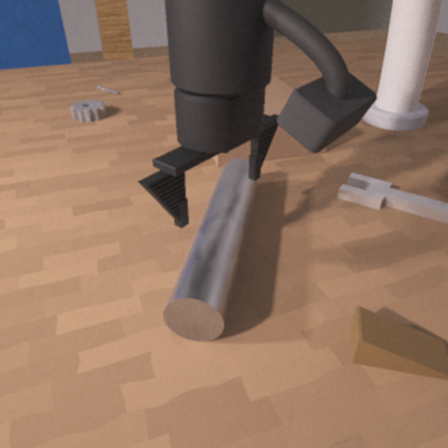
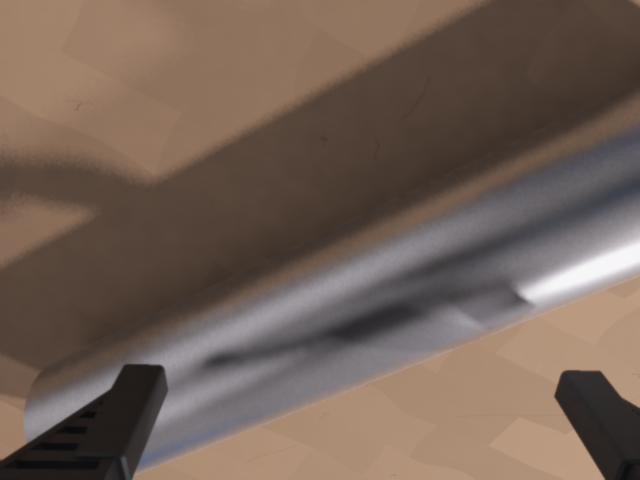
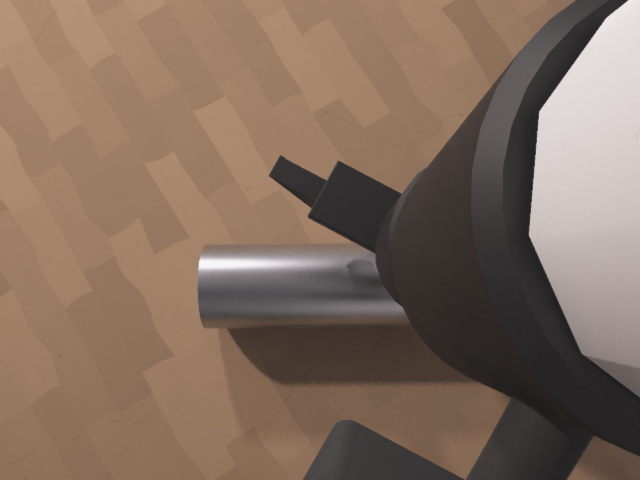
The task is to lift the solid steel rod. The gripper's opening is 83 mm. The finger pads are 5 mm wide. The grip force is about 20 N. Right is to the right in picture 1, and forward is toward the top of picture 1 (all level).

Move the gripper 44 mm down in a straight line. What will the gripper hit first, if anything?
The solid steel rod
